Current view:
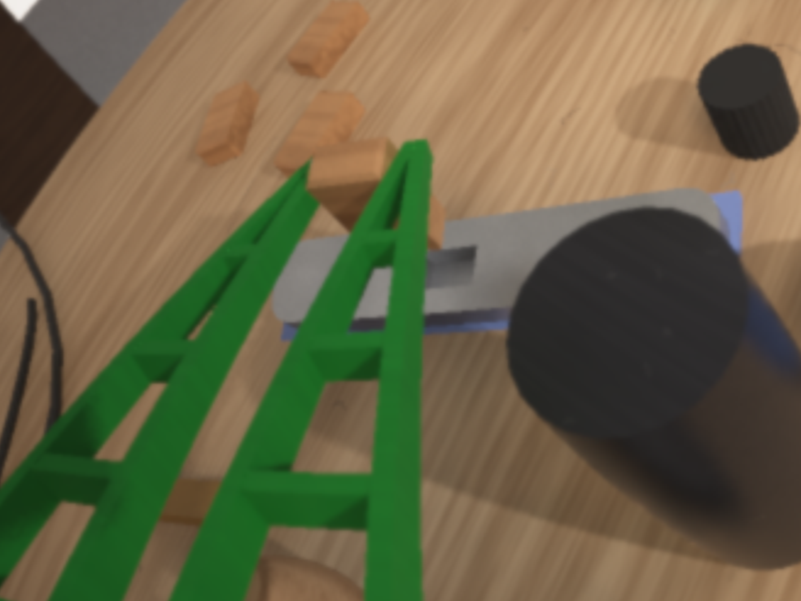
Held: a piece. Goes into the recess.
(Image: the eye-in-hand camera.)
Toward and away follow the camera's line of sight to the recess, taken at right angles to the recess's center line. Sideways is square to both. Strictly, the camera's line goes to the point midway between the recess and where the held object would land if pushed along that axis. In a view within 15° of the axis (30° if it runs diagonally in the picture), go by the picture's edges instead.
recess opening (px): (444, 268)
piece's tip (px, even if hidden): (411, 235)
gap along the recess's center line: 19 mm
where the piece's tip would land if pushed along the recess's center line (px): (460, 272)
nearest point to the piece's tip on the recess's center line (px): (395, 231)
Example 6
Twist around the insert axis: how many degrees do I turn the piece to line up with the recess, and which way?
4°, clockwise
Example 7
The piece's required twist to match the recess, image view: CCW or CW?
CW
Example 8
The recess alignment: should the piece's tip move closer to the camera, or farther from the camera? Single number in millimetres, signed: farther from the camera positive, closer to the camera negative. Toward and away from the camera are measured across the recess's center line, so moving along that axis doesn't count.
+5
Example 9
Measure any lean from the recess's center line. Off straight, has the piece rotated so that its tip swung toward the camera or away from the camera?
Away from the camera
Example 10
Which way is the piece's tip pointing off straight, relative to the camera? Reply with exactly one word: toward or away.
away
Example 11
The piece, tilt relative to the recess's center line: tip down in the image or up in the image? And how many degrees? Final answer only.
down, 6°
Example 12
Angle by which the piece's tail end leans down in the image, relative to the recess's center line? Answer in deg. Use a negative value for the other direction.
-6
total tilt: 10°
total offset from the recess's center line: 5 mm
